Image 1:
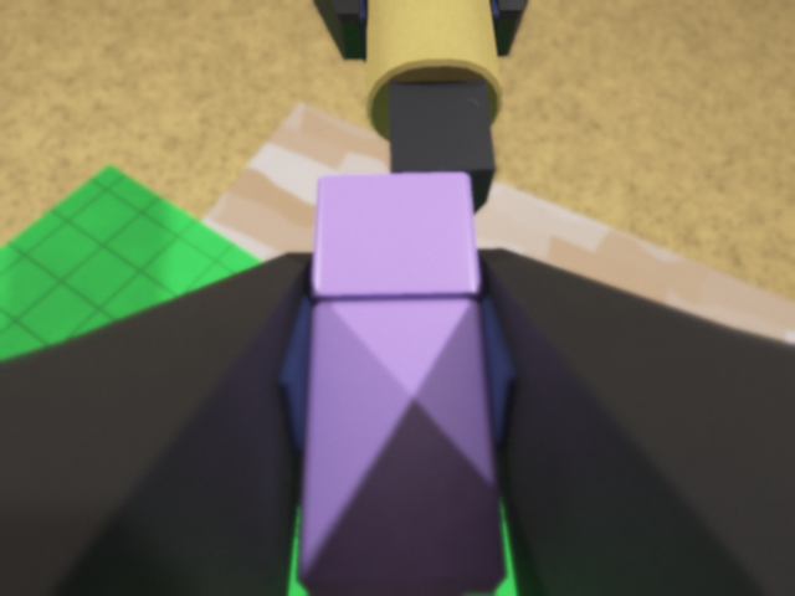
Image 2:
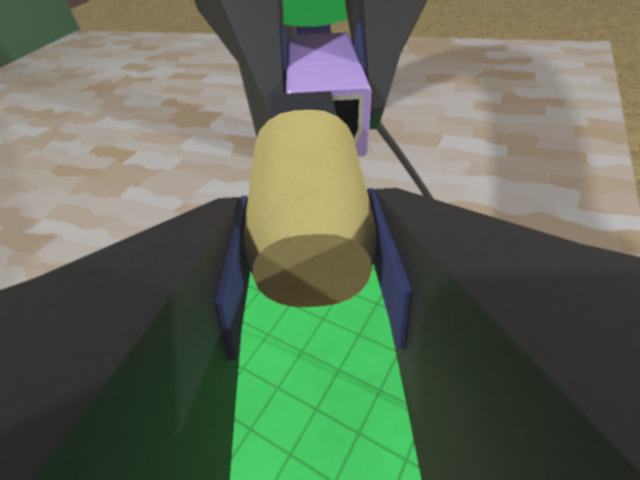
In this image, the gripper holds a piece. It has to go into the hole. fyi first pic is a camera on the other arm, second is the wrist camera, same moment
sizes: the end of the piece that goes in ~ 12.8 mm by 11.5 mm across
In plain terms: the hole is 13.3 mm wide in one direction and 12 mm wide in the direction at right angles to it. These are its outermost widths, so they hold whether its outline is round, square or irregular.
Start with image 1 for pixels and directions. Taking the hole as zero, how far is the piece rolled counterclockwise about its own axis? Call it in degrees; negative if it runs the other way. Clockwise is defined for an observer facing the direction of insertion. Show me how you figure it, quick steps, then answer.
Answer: Across its tip, its midline runs from (390, 200) to (488, 198)
Matched to the hole, that would run from (390, 200) to (488, 198)
So it's rolled about 0°
So: 0
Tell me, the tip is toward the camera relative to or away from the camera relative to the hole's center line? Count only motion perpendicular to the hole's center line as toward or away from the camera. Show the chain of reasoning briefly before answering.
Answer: Image 1: tip at (439, 199), hole at (394, 212)
Image 2: tip at (302, 117), hole at (329, 126)
Let g be the gap along the axis, d the offset away from image 1's camera, and s the offset to the right in image 1
s ≈ 6.1 mm
In image 1 it looks 1.5 mm out along the axis: 0.83 g - 0.56 d + 0.03 s = 1.5
In image 2 it looks -2.9 mm out along the axis: 0.44 g + 0.88 d - 0.18 s = -2.9
Solving: g = 0.2 mm, d = -2.1 mm
So: toward
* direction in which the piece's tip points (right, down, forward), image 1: [0.02, 0.91, -0.40]
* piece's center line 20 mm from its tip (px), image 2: (305, 163)
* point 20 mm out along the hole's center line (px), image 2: (337, 172)
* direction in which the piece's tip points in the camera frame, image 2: [-0.05, -0.67, 0.74]
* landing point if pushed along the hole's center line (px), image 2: (302, 117)
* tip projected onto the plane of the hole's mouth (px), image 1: (439, 200)
